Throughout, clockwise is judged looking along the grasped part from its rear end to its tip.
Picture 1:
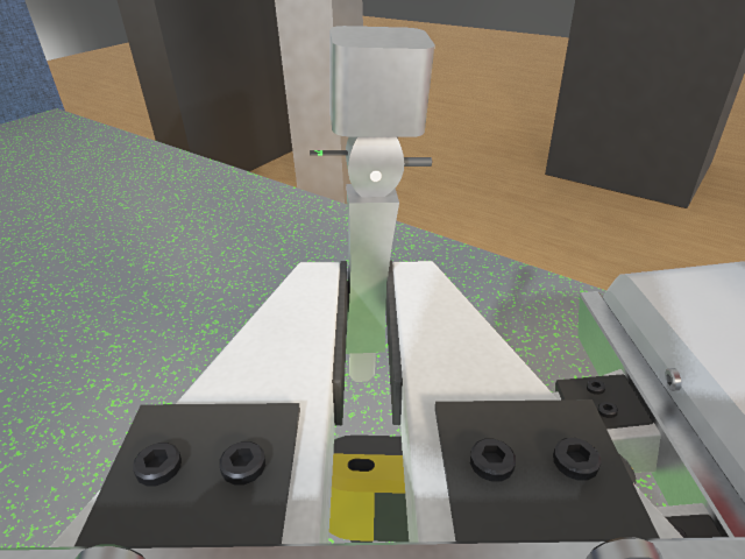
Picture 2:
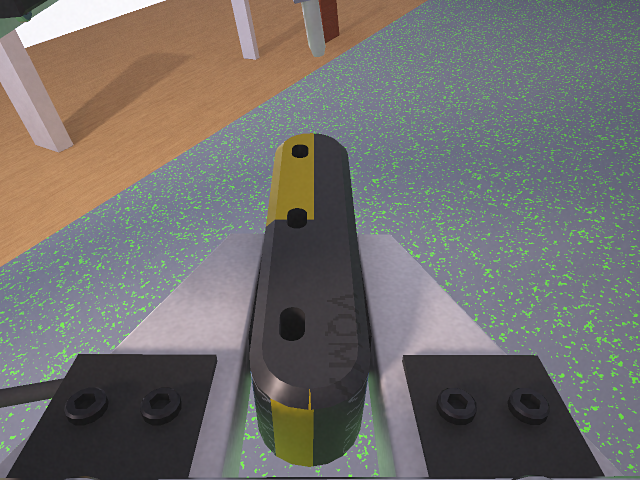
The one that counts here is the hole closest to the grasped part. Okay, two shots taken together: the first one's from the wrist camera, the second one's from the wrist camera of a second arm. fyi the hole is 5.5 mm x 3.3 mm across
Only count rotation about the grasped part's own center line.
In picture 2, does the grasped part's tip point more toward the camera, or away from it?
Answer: away
